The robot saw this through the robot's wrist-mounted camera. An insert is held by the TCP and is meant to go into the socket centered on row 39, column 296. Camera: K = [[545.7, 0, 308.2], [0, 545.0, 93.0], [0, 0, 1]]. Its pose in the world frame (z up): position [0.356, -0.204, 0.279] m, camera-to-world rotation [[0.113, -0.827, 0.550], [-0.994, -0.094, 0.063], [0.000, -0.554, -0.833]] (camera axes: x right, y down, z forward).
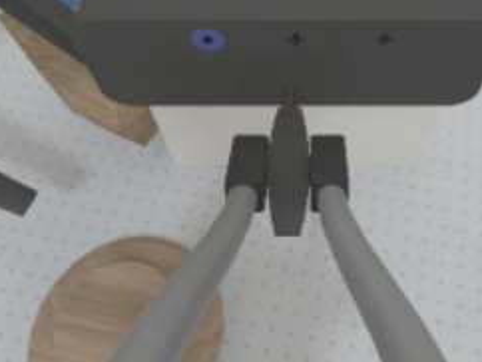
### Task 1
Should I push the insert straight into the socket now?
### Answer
Not yet. Shift the insert 2 mm to the right and 14 mm nearer to the camera. Then push it straight in.
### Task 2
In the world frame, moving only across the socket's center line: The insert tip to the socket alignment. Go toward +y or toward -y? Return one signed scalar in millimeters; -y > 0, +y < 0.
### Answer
2
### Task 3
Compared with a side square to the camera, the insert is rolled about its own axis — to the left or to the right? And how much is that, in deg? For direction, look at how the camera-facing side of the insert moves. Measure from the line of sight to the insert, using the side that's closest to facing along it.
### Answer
Hard to tell from this view: probably between 36° left and 10° right. A closer look or another angle would help.
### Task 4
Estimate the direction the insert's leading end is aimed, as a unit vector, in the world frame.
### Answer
[0.99, 0.11, 0.00]
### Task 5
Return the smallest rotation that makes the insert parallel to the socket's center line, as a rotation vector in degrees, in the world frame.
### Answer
[0, 0, 0]
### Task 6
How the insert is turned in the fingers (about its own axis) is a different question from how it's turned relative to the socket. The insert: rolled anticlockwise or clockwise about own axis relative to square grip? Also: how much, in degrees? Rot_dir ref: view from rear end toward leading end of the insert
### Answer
Can't tell exactly from this view: probably between 41° clockwise and 6° anticlockwise. I'd look again from closer, or from another side.
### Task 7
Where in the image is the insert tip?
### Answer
[290, 90]
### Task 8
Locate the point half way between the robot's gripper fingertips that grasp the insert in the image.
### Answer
[289, 148]
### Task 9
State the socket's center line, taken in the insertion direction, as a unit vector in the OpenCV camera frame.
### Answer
[0.00, -0.83, 0.55]
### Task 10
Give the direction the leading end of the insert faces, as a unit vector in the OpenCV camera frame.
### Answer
[0.00, -0.83, 0.55]
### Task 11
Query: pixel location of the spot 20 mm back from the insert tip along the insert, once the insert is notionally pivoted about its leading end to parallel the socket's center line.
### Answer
[289, 146]
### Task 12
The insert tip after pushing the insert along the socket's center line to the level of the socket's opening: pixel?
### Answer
[290, 67]
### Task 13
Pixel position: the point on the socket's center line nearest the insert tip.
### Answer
[295, 63]
